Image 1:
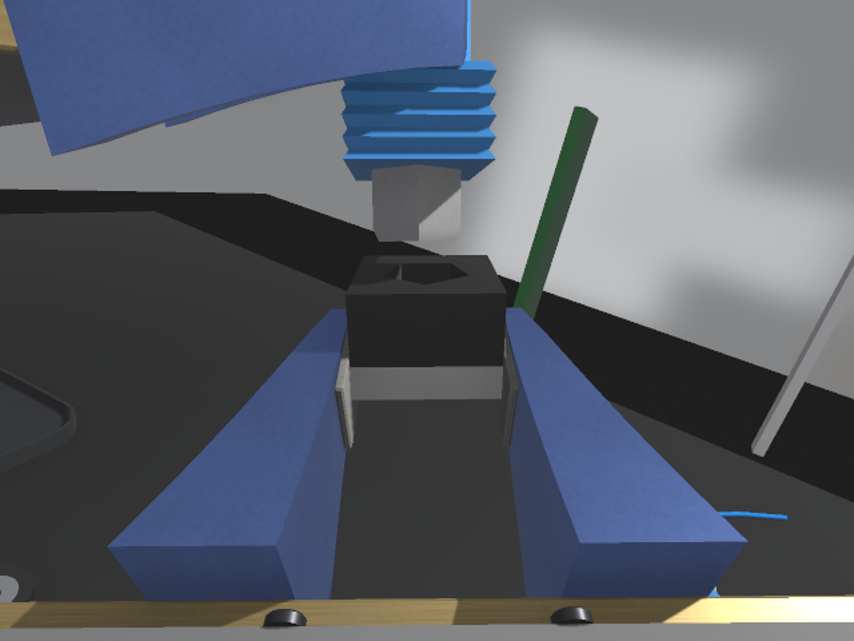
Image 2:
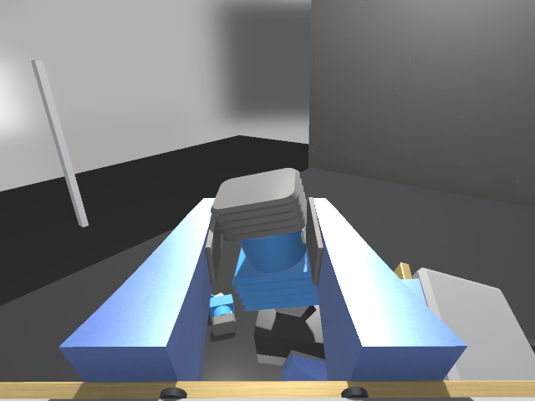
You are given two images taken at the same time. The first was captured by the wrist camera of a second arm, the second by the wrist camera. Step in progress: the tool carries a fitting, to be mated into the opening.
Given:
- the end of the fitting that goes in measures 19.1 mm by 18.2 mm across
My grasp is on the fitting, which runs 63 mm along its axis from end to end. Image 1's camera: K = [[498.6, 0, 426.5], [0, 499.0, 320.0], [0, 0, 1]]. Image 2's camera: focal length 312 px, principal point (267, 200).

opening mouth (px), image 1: (425, 272)
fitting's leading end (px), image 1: (416, 241)
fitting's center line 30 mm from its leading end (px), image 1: (415, 99)
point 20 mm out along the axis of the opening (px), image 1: (425, 182)
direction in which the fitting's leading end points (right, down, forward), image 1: [0.01, 0.99, 0.16]
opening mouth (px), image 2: (294, 307)
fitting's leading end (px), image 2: (294, 301)
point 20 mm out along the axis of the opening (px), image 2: (293, 279)
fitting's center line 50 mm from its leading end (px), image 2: (264, 216)
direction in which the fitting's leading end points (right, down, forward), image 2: [0.27, 0.80, 0.53]
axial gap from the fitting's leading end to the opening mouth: 7 mm
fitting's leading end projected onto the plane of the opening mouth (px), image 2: (295, 311)
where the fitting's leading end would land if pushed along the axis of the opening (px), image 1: (417, 272)
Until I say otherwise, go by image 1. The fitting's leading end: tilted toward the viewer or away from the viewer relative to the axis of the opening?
toward
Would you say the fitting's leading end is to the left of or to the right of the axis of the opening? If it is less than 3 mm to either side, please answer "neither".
neither
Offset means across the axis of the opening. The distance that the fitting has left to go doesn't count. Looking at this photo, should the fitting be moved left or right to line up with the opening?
It should be moved right.
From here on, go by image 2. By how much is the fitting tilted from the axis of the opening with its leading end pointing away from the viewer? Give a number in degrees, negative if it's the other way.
-1
